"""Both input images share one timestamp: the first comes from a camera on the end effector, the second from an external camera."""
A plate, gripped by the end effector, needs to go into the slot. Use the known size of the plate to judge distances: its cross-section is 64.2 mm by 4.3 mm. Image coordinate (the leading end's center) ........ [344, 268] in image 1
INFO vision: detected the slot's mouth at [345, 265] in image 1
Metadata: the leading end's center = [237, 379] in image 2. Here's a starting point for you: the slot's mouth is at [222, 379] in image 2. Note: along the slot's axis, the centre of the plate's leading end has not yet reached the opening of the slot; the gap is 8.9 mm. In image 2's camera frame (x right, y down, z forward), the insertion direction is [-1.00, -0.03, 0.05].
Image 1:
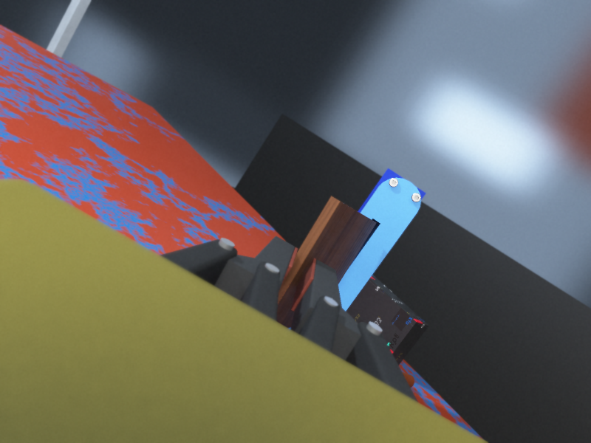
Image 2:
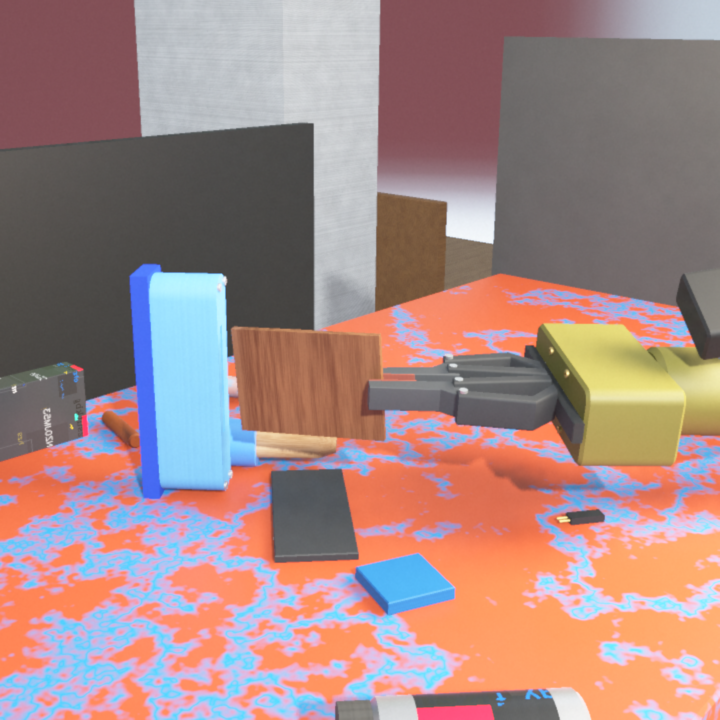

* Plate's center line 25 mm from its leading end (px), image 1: [333, 268]
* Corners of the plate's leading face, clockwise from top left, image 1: [370, 218], [376, 222], [318, 316], [312, 312]
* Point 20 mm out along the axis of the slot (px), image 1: [342, 271]
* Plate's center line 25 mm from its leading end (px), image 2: [277, 381]
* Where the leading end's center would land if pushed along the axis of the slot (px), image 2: [222, 378]
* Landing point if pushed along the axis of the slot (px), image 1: [345, 265]

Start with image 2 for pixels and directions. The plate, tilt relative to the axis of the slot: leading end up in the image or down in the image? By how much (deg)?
1.9° up

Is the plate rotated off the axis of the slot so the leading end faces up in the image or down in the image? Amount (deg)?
1.9° up

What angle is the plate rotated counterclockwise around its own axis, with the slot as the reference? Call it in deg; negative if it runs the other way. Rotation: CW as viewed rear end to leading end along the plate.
3.7

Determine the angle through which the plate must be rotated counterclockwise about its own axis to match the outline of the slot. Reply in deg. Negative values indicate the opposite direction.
-3.7

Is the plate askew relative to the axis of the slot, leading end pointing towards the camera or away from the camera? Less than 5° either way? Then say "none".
Away

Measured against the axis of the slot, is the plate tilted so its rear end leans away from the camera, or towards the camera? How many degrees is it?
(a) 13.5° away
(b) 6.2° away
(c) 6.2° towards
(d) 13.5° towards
d

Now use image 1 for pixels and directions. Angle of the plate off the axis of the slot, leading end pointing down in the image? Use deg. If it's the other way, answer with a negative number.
9.7
